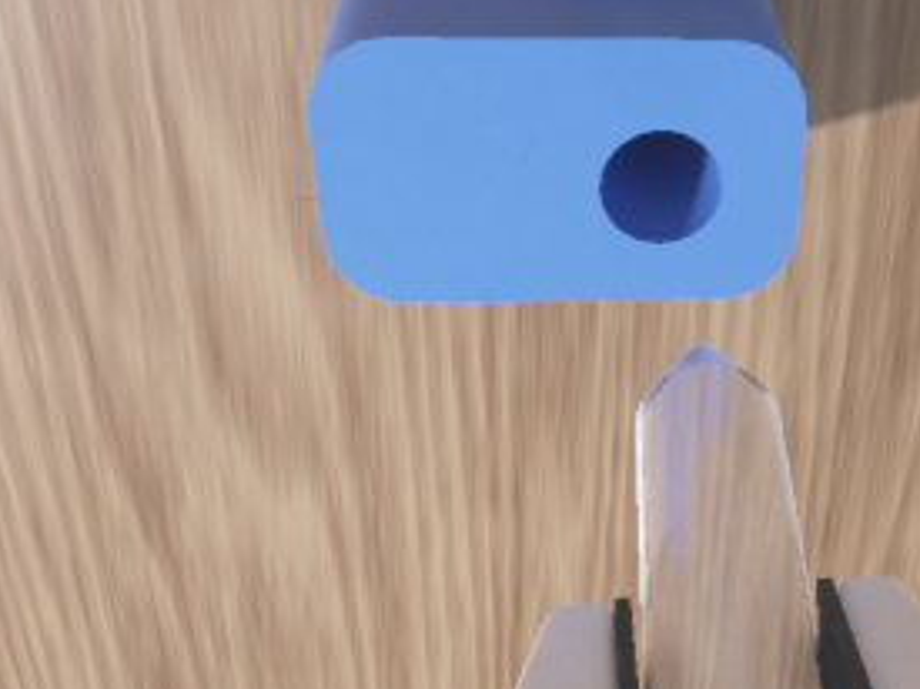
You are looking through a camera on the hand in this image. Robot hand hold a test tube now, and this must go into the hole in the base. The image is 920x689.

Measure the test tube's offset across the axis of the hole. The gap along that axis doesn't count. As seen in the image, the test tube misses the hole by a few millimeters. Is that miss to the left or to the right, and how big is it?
To the right, 1.7 mm
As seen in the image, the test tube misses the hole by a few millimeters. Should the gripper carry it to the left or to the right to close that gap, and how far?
To the left, 1.7 mm
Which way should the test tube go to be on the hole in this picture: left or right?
left
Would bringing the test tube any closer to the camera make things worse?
No
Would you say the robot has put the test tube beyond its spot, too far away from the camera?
Yes
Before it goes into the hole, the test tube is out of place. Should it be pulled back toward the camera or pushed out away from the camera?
Pulled back
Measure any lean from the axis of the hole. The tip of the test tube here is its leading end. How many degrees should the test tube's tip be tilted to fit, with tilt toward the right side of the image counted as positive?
-2°
